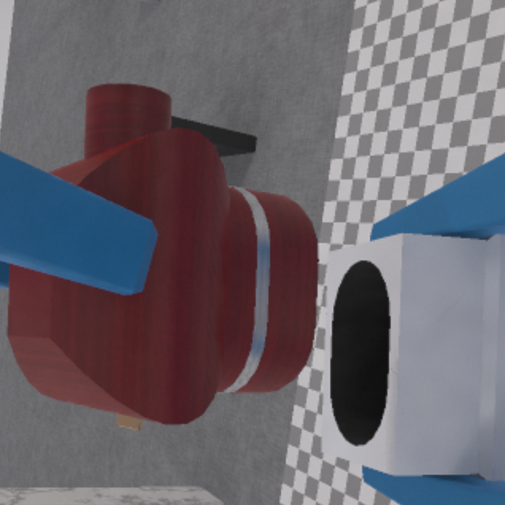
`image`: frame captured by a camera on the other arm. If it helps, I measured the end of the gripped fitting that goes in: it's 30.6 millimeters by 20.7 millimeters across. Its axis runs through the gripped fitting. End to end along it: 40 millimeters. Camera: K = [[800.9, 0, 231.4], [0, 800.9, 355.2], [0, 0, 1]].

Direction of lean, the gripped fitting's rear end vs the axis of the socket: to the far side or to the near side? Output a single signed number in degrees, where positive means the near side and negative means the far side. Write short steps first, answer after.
If it were straight, the gripped fitting would be seen about 70° from end-on
It's seen about 52° from end-on
Its rear end leans 70 - 52 = 18° to the near side, so its leading end points to the far side
Final answer: 18
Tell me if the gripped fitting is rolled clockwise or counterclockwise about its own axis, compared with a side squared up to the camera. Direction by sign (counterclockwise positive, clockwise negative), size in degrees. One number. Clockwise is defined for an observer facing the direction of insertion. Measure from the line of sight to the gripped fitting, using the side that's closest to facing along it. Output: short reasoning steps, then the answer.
Across its leading end, its midline runs from [272, 386] to [279, 202]
Square to the camera, that would run from [268, 385] to [283, 202]
So it's rolled about 4° counterclockwise
Final answer: 4
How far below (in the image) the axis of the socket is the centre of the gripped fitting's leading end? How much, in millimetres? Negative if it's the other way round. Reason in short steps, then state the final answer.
Leading end at [275, 294], socket at [357, 353]
Gap along the axis ≈ 20.0 mm
Pushed straight in, it lands at [390, 301]
Its miss has a component of 53.1 px toward the top of the picture
Scale that way ≈ 5.87 px/mm
Offset = 53.1 / 5.87 = 9.0 mm
Final answer: -9.0
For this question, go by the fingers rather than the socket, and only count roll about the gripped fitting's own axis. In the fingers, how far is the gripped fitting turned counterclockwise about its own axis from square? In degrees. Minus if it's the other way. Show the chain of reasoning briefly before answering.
Across its leading end, its midline runs from [272, 386] to [279, 202]
Square in the fingers, that would run from [271, 386] to [280, 202]
So it's rolled about 0°
Final answer: 0
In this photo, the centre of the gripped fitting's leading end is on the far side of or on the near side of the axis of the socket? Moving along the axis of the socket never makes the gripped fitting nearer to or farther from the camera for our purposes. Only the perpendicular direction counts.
near side
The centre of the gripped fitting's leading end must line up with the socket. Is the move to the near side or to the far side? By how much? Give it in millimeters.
far side, 11.1 mm
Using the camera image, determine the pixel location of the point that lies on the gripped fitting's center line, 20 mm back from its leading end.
[164, 285]
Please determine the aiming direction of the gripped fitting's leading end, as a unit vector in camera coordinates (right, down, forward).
[0.82, 0.02, 0.57]
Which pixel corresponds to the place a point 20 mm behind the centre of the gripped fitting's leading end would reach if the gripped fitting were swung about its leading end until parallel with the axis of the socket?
[149, 287]
